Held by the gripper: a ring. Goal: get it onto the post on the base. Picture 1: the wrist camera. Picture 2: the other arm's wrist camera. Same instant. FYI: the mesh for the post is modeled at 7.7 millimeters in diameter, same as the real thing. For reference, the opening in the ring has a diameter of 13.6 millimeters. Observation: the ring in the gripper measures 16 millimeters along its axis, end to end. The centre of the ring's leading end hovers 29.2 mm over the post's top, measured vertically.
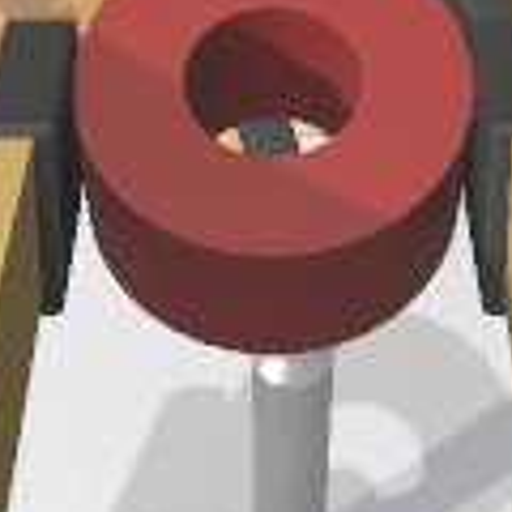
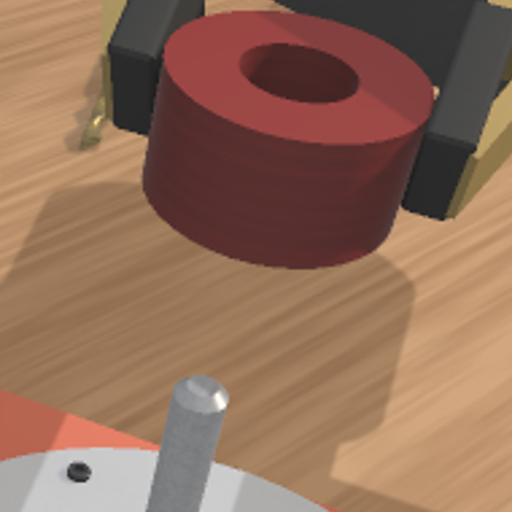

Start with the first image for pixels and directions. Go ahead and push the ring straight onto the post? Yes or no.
Yes. It's lined up and straight, so push it straight on.
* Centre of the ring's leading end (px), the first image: [273, 188]
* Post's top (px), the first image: [292, 341]
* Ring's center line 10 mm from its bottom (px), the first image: [273, 121]
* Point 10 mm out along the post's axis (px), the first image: [293, 289]
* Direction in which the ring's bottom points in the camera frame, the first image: [0.01, 0.61, 0.79]
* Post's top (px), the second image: [203, 385]
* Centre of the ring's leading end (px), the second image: [266, 195]
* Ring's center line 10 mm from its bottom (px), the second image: [286, 119]
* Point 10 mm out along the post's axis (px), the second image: [217, 326]
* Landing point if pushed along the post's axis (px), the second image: [218, 383]
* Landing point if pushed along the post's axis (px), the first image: [273, 354]
